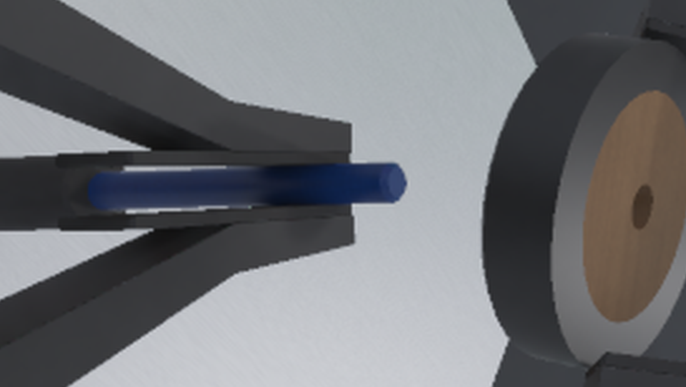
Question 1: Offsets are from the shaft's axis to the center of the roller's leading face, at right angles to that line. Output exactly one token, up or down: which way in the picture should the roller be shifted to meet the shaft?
up
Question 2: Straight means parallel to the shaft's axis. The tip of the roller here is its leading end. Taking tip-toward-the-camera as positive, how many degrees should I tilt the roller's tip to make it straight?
6 degrees
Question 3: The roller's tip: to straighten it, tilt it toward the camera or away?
Toward, by 6°.
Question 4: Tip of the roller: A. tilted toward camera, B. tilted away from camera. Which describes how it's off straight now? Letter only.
B
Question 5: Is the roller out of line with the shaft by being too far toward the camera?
Yes
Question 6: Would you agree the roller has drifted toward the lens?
Yes
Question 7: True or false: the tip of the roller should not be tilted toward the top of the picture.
True
